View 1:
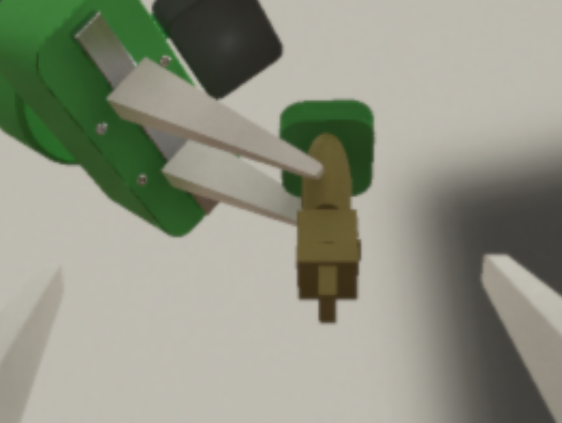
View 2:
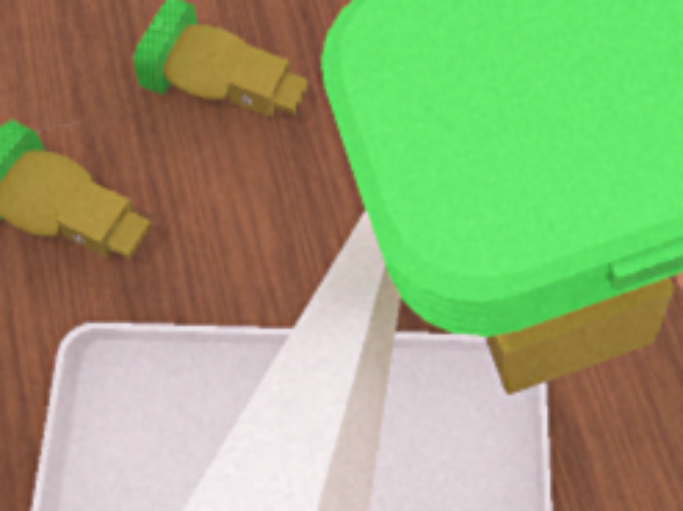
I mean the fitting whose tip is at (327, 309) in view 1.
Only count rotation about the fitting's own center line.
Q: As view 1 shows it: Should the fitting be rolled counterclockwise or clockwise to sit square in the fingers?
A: Counterclockwise

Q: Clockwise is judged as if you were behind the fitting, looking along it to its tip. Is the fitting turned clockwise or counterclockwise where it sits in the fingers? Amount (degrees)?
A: Counterclockwise, 19°

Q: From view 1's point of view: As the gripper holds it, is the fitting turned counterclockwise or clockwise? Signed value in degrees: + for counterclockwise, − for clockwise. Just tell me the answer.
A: -19

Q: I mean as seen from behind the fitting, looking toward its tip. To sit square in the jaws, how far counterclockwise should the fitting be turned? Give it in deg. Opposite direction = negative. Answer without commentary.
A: -19

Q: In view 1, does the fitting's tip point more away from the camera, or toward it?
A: Toward
